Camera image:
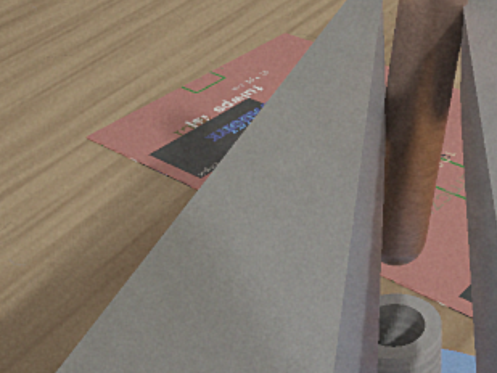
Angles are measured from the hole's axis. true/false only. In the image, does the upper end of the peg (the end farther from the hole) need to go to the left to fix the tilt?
true
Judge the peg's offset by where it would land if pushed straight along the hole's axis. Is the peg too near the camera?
No
